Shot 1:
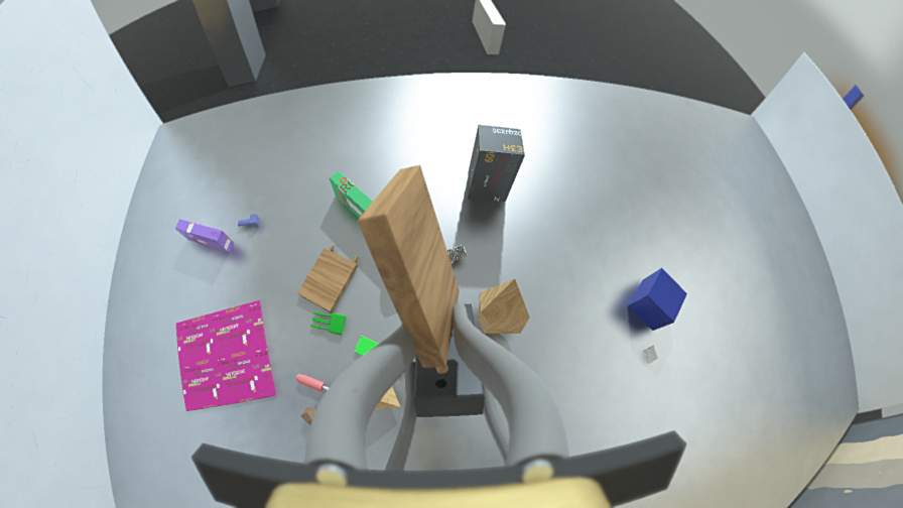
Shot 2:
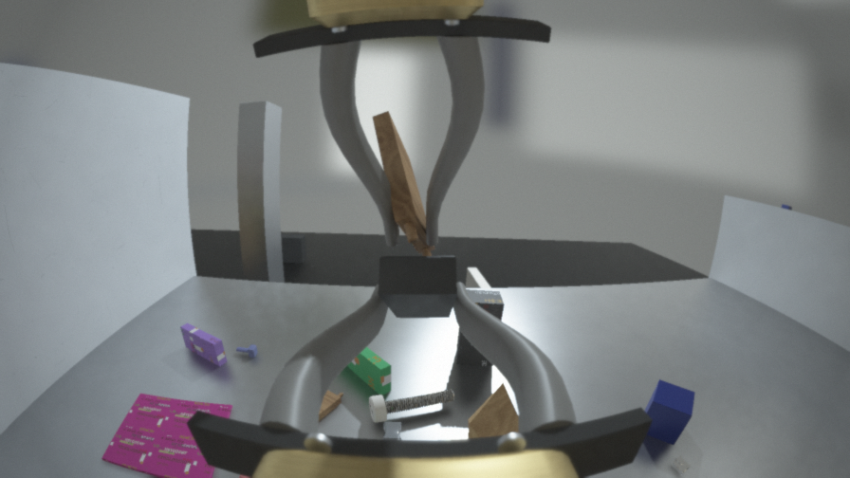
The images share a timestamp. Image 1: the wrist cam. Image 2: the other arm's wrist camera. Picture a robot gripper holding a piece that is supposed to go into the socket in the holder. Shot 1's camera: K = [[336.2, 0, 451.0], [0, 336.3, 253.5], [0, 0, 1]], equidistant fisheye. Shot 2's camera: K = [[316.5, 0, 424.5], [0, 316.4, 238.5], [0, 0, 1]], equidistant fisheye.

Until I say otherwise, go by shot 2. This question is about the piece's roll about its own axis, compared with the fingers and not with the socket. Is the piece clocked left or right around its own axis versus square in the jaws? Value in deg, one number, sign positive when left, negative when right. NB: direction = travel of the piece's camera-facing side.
+10
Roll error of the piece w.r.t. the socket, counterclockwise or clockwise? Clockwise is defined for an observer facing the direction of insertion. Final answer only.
clockwise
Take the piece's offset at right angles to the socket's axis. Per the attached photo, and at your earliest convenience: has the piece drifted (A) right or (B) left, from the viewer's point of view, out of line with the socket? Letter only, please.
A
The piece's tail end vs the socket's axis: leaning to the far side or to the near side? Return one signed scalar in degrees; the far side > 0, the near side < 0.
+1
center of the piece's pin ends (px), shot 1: (448, 339)
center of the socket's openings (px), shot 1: (440, 354)
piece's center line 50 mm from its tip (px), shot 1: (414, 247)
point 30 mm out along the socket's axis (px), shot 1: (438, 306)
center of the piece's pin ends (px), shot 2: (422, 254)
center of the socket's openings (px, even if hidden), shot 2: (413, 273)
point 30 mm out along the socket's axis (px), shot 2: (414, 216)
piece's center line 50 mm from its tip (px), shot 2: (400, 171)
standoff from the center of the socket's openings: 9.6 mm
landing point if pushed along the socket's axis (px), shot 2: (422, 273)
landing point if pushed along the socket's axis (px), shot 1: (448, 353)
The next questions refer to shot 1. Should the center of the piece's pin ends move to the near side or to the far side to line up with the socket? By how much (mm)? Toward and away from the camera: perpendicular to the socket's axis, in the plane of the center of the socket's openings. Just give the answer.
near side, 0.1 mm
